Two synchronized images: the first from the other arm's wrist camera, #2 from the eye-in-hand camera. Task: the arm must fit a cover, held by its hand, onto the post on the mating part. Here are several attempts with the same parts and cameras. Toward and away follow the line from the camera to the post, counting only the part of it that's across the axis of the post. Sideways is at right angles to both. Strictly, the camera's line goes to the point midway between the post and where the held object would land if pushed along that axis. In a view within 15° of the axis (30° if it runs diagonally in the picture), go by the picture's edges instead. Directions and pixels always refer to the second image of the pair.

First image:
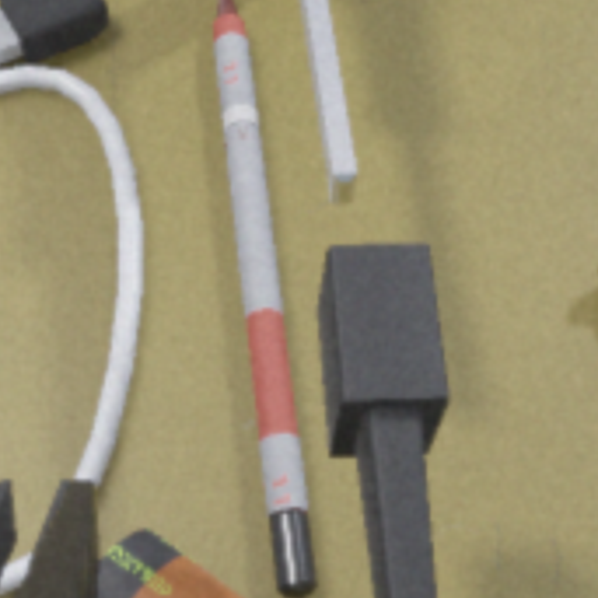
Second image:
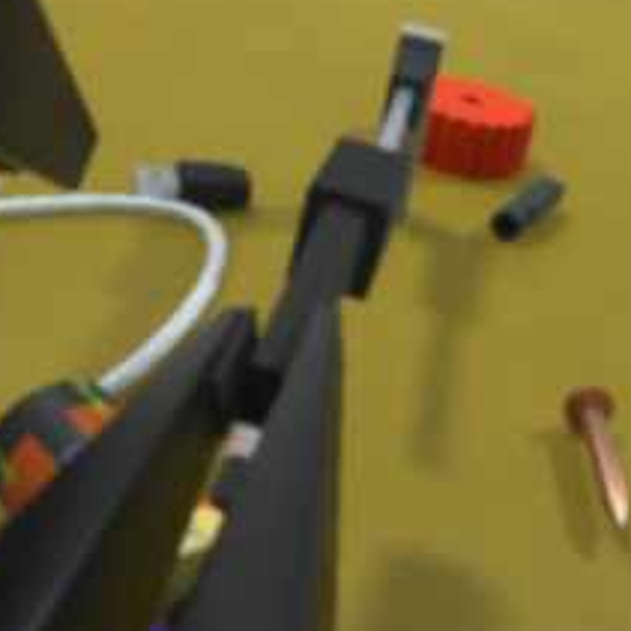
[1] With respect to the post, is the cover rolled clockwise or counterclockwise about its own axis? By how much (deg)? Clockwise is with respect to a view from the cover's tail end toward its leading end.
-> clockwise, 3°

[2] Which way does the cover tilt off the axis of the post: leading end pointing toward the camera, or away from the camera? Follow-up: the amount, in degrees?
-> toward, 1°

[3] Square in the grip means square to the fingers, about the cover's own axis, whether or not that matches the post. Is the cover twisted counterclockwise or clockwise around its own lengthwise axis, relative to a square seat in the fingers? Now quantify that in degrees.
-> clockwise, 17°

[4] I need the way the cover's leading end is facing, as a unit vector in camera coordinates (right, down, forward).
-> [0.06, -0.38, 0.92]

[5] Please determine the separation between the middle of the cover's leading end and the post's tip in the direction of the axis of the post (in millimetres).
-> 25 mm

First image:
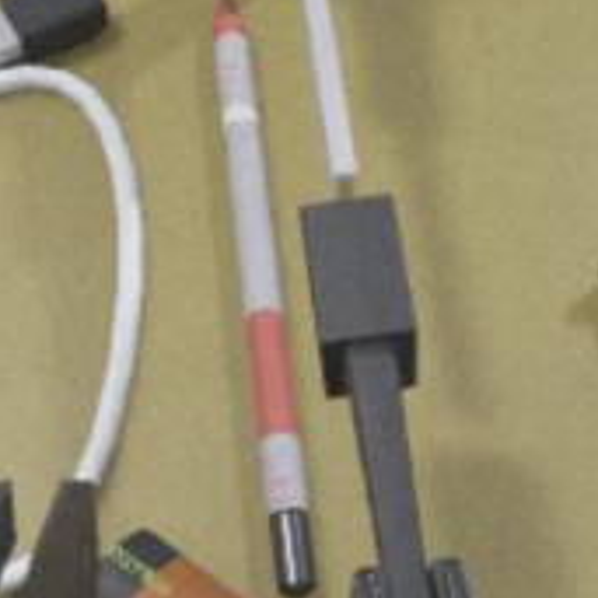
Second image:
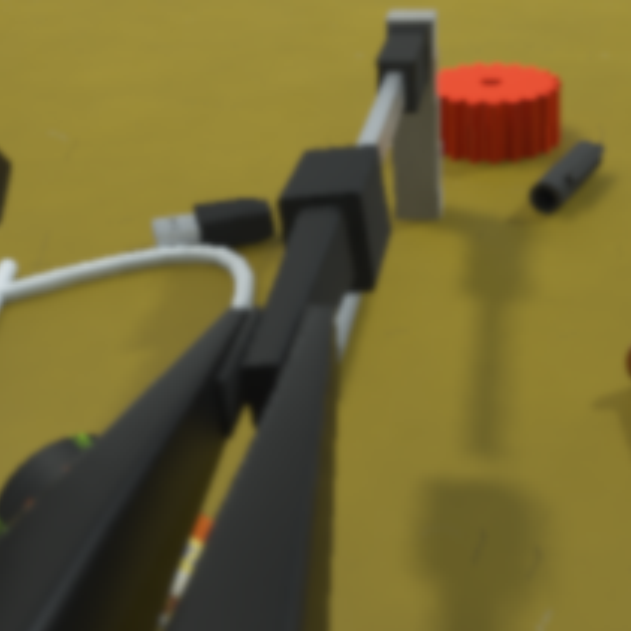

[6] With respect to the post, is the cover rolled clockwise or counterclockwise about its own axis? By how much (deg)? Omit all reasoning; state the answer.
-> counterclockwise, 5°

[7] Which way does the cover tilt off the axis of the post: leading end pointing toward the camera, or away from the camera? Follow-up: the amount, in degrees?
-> 0°

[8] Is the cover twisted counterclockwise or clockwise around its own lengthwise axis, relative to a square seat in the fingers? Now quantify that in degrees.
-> counterclockwise, 5°

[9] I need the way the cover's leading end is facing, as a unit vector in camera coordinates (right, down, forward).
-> [0.00, -0.37, 0.93]

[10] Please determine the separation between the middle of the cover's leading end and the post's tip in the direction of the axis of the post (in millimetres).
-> 9 mm
